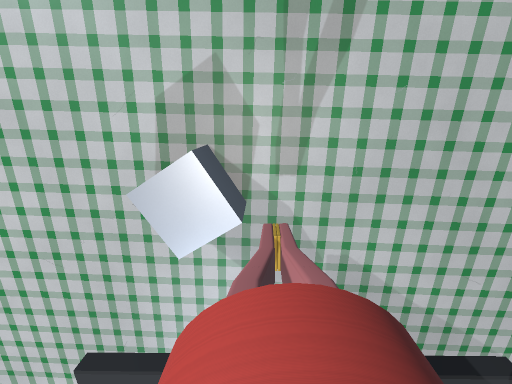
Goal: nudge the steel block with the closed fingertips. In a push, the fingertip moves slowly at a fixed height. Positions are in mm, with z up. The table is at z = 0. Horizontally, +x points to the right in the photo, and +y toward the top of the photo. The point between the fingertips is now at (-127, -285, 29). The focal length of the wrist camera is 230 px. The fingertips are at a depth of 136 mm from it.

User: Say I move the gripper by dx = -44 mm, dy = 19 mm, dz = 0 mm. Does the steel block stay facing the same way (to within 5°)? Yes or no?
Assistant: No

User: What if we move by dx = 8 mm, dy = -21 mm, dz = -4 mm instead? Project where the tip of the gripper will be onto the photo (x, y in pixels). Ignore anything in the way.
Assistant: (286, 265)
